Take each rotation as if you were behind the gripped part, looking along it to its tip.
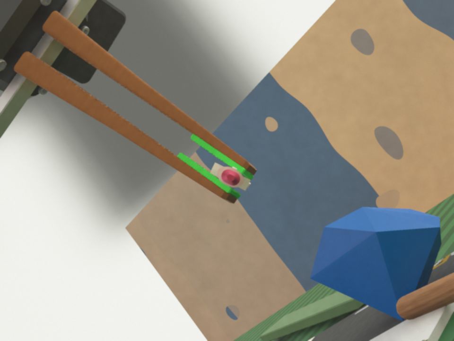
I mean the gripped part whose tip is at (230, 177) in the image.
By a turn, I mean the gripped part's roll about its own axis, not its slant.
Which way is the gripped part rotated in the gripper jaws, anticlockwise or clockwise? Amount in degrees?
9 deg clockwise

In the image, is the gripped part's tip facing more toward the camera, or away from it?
toward
